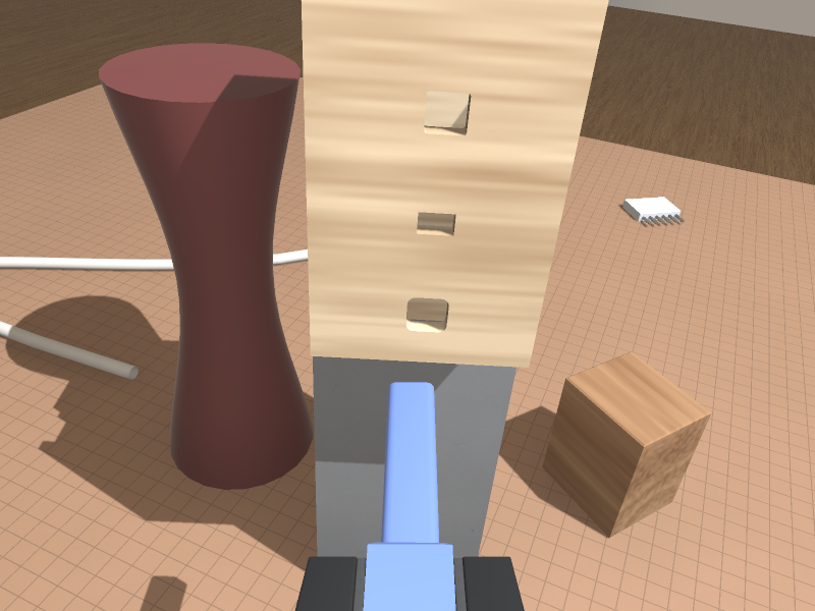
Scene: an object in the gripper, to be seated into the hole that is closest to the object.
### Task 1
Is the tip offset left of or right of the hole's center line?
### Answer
Left
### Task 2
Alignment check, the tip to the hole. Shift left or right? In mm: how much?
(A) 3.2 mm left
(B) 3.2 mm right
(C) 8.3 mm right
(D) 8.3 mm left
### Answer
B
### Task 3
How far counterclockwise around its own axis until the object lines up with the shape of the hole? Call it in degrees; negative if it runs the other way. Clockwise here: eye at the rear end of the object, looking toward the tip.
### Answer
-4
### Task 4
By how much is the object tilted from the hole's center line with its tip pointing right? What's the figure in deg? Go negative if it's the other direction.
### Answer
0
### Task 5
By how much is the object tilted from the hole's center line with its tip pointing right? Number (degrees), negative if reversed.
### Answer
0
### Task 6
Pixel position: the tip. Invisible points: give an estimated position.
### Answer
(411, 397)
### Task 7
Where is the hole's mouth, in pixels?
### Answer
(427, 315)
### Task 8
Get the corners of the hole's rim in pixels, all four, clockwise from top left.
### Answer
(407, 297), (449, 299), (445, 332), (405, 330)
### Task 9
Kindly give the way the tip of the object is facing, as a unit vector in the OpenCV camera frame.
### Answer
[0.01, -0.58, 0.81]
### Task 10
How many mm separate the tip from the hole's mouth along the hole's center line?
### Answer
25.3 mm
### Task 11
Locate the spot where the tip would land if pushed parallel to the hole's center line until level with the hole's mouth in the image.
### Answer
(411, 313)
